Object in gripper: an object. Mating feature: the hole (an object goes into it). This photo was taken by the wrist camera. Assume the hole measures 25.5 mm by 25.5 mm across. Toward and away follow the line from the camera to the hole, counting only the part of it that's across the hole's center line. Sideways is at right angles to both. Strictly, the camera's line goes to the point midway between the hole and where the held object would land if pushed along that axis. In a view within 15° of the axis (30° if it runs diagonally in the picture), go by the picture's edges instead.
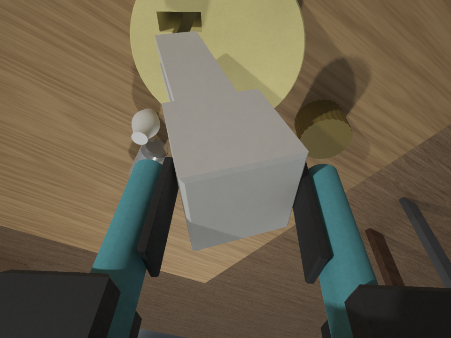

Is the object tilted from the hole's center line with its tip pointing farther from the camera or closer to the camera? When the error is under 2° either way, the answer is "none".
farther
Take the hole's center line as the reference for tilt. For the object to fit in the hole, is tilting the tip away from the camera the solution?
No
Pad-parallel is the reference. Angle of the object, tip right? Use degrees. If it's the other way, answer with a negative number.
-19
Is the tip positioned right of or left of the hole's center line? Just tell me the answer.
right
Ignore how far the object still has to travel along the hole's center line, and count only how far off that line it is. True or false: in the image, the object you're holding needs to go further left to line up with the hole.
True
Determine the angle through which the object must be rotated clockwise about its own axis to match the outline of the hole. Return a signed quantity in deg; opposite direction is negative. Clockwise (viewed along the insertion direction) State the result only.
0
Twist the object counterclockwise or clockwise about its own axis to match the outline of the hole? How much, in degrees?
0°
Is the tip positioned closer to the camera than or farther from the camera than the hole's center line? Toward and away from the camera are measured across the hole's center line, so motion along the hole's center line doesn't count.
farther
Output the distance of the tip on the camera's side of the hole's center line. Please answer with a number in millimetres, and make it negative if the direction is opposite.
-3.4
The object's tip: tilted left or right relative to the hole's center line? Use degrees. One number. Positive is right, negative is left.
-16
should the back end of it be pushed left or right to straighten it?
left
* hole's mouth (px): (181, 35)
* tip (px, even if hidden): (178, 53)
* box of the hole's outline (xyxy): [157, 11, 203, 57]
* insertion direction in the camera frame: [0.04, -0.71, 0.71]
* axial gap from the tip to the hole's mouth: 16.6 mm
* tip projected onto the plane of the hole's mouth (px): (183, 43)
